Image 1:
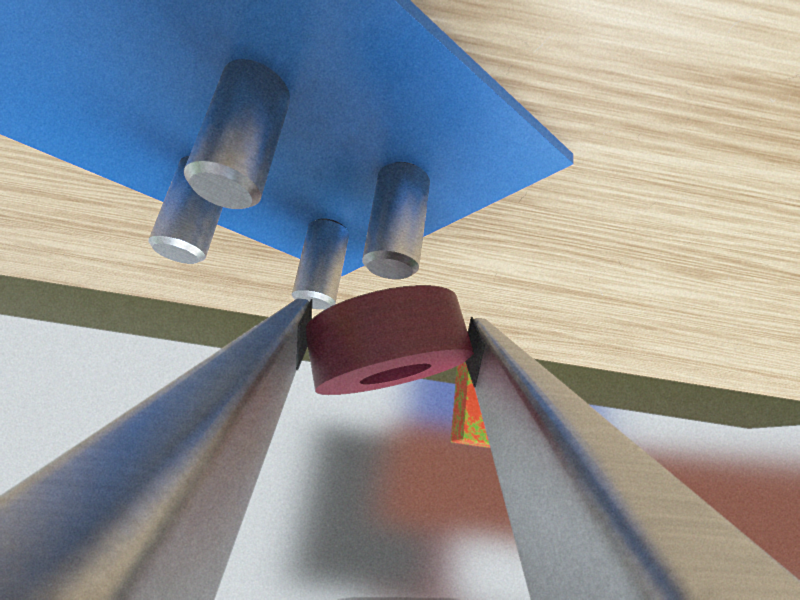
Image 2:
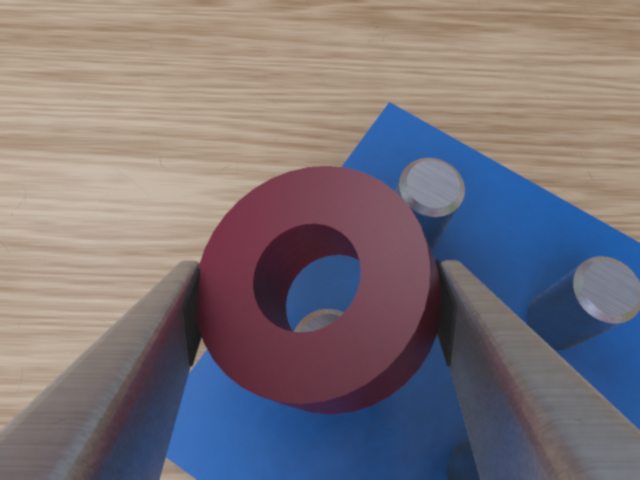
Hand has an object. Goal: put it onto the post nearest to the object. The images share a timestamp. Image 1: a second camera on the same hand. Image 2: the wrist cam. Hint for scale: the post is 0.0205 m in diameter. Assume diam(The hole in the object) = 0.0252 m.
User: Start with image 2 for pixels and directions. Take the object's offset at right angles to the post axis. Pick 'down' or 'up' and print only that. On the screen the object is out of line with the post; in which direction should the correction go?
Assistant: down
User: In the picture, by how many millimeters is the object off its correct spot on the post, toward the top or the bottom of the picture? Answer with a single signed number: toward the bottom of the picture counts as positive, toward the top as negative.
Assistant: -7.1 mm
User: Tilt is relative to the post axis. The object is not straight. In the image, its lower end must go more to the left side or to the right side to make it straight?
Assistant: left
